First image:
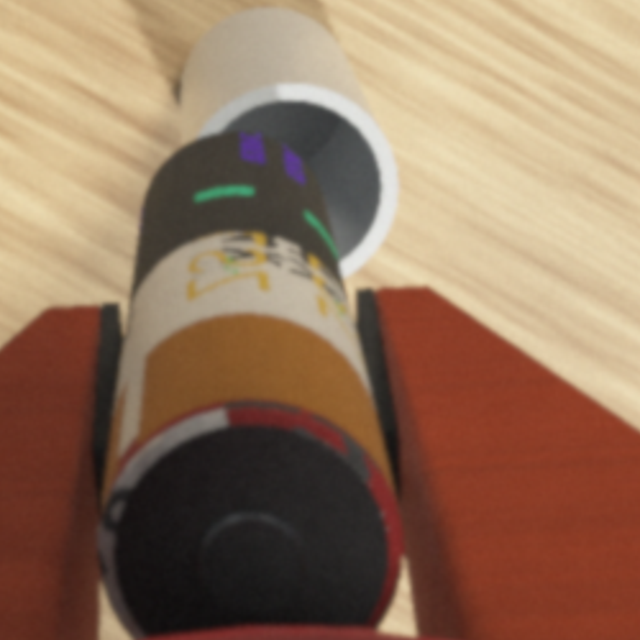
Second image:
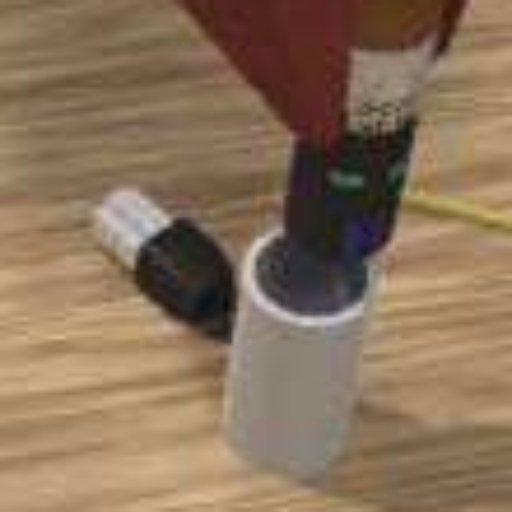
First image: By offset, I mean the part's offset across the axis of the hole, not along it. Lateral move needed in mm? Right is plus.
7.0 mm
